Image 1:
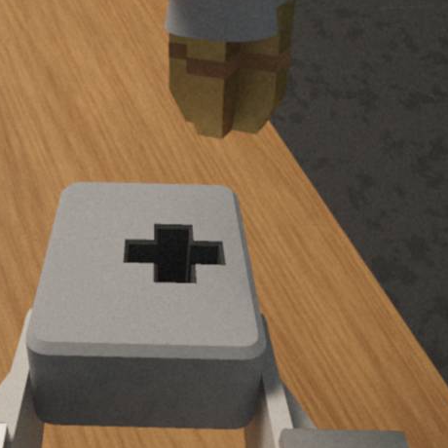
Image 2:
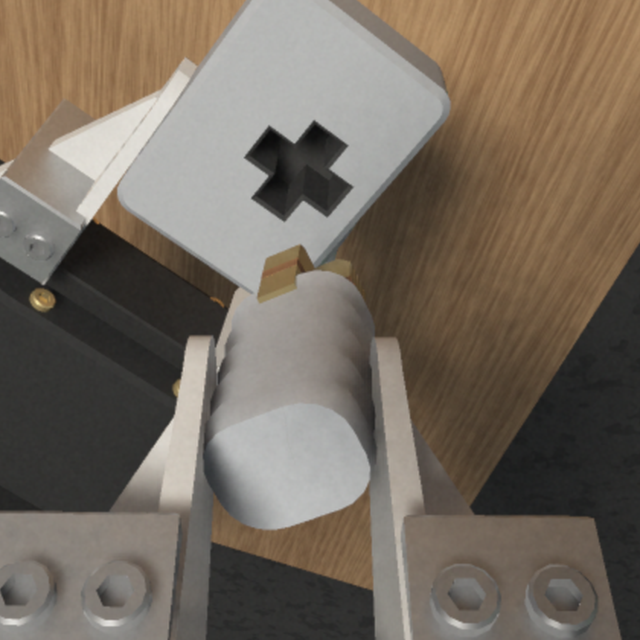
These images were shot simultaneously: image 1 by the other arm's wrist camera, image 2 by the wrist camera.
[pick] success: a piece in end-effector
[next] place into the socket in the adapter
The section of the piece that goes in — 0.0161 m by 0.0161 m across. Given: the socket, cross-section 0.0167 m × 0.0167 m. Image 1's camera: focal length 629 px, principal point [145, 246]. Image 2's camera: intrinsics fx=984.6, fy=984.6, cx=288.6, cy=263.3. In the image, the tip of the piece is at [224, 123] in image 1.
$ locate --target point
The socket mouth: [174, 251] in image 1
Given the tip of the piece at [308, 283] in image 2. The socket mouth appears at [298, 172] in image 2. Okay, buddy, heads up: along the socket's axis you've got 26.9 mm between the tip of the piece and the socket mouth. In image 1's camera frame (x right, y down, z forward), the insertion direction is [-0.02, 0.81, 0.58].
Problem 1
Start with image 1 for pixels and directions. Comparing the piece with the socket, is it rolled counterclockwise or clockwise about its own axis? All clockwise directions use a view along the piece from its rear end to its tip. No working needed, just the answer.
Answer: Clockwise
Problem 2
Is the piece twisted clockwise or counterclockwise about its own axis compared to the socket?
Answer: Clockwise
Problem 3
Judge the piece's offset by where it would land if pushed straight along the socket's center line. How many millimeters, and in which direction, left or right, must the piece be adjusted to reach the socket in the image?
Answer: 6.8 mm, left
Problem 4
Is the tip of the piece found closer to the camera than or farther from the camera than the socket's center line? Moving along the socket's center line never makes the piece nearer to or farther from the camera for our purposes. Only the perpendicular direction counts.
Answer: Closer
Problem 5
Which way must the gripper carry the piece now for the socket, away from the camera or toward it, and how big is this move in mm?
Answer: Away from the camera, 3.3 mm.
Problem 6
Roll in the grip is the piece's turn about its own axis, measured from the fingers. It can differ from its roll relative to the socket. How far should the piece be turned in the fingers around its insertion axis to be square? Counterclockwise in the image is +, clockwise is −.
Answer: -26°
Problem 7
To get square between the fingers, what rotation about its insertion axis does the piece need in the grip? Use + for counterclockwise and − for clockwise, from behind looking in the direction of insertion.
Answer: -26°
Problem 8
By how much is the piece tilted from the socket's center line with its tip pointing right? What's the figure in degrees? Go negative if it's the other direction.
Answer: 2
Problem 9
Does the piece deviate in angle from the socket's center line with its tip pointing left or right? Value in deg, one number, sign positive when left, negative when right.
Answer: -2
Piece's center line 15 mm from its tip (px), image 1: [230, 20]
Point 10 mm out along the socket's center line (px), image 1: [176, 204]
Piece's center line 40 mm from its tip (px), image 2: [289, 435]
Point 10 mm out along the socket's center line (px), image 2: [295, 195]
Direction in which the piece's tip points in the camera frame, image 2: [0.07, -0.41, 0.91]
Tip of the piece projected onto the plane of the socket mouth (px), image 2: [315, 210]
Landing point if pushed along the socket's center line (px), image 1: [211, 265]
